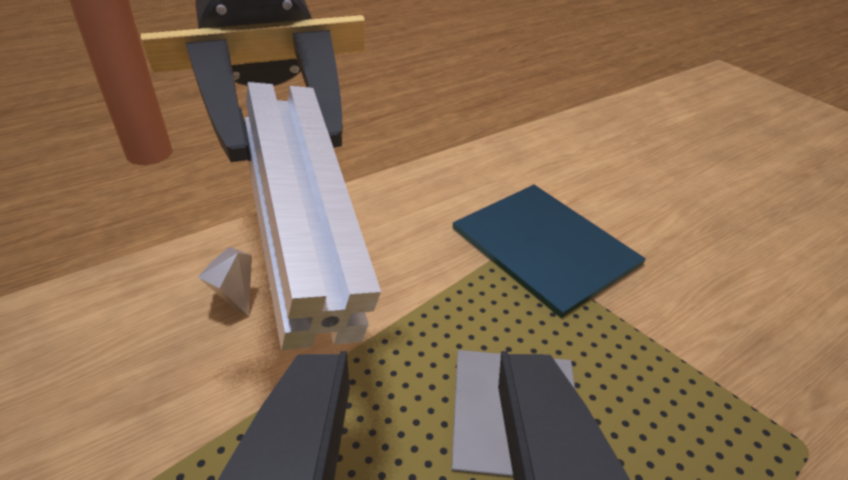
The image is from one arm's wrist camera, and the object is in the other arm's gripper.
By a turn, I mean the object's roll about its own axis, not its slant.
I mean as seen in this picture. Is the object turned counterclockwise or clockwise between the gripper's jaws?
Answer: clockwise

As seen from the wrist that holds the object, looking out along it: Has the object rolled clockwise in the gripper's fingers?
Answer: no

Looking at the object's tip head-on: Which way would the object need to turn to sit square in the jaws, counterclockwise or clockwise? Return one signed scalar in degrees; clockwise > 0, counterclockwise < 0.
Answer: -13
